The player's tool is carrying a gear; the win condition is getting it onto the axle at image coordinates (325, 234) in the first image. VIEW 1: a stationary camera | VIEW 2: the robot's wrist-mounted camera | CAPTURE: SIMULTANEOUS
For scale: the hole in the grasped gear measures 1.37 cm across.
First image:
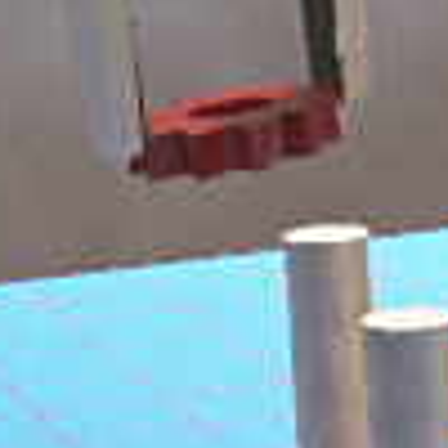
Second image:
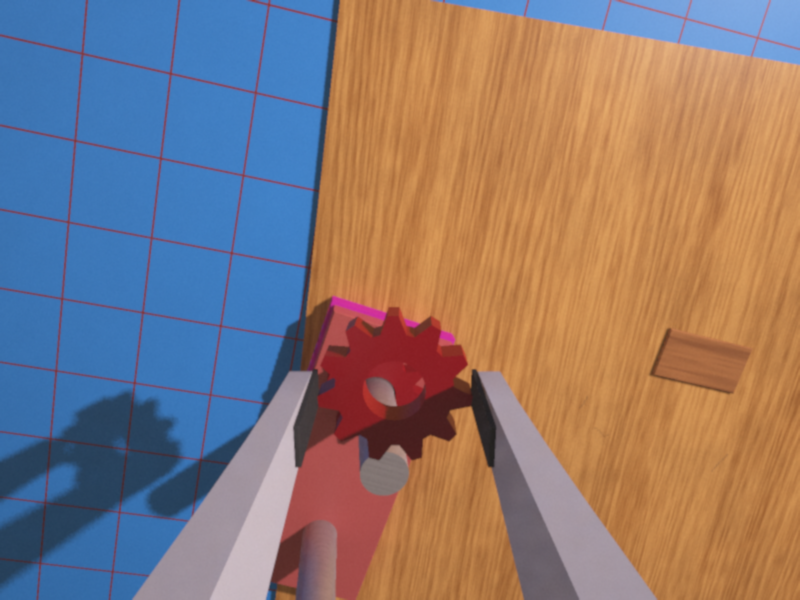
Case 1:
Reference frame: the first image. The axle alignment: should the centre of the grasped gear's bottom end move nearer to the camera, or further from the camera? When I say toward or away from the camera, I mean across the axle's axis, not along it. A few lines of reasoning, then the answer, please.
The first image: leading end at (237, 152), axle at (325, 234)
The second image: leading end at (395, 378), axle at (384, 474)
Let g be the gap along the axis, d the offset away from the first image's camera, and s the offset to the right in the first image
s ≈ -12.5 mm
In the first image it looks 13.7 mm out along the axis: 0.98 g + 0.2 d = 13.7
In the second image it looks -20.4 mm out along the axis: 0.53 g - 0.7 d + 0.48 s = -20.4
Solving: g = 8.5 mm, d = 27.0 mm
So: nearer

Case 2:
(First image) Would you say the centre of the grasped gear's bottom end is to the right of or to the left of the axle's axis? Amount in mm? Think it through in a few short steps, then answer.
Leading end at (237, 152), axle at (325, 234)
Gap along the axis ≈ 8.5 mm
Pushed straight on, it lands at (241, 205)
Its miss has a component of 82.4 px to the left
Scale that way ≈ 6.58 px/mm
Offset = 82.4 / 6.58 = 12.5 mm
So: left, 12.5 mm

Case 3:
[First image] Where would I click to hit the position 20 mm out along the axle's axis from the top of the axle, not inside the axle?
(317, 103)

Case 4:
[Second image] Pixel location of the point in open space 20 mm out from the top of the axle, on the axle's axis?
(390, 524)

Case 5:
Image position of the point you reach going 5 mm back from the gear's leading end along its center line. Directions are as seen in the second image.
(394, 387)

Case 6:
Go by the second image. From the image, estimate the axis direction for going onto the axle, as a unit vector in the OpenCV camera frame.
[-0.08, -0.24, 0.97]

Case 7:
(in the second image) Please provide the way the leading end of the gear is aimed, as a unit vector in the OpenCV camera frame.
[0.03, -0.23, 0.97]

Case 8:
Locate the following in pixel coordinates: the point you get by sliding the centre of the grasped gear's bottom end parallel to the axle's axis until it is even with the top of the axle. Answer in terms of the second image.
(392, 364)

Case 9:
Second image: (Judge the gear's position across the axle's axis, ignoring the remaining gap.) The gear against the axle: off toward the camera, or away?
toward the camera

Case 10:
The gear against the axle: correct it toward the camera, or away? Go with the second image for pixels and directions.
away
